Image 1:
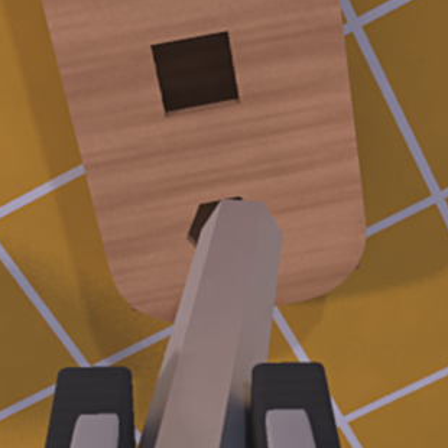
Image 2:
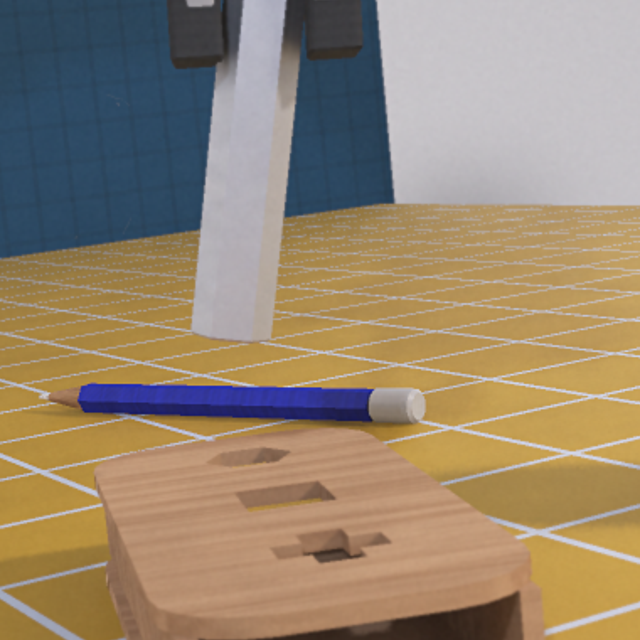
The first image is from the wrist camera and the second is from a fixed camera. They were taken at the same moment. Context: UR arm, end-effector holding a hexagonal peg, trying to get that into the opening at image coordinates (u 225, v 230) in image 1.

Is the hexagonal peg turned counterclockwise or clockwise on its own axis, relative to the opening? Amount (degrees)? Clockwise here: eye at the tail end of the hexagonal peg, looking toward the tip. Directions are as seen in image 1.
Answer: clockwise, 10°
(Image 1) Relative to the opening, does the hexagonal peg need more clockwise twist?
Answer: No.
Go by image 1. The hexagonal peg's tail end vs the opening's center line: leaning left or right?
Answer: left
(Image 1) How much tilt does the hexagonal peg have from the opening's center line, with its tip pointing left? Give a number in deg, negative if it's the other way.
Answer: -12
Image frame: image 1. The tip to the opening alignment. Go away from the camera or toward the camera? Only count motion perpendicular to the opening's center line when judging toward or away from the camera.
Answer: away
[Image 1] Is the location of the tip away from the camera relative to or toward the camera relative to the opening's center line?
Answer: toward
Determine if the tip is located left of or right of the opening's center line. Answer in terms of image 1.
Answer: right
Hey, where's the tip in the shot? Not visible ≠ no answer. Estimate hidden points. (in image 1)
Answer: [242, 230]
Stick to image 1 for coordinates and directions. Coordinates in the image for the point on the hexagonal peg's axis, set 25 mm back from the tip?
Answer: [225, 309]
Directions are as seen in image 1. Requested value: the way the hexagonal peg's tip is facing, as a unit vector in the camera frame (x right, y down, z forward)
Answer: [0.12, -0.41, 0.90]
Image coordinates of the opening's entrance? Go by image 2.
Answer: [248, 457]
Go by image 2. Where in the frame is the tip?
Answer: [230, 337]
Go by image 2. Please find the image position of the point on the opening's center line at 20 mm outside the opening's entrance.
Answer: [237, 353]
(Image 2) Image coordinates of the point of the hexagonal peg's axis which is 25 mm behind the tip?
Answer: [244, 198]
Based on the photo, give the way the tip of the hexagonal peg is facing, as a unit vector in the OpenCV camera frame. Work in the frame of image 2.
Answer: [-0.10, 0.99, 0.12]
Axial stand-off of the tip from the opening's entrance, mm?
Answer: 25 mm
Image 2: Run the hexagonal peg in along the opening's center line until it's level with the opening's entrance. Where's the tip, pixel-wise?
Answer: [244, 472]
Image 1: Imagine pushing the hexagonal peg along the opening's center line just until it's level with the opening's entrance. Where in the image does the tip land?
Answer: [230, 172]
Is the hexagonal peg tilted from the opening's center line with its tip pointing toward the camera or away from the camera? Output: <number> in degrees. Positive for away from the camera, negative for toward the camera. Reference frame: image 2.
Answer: -1
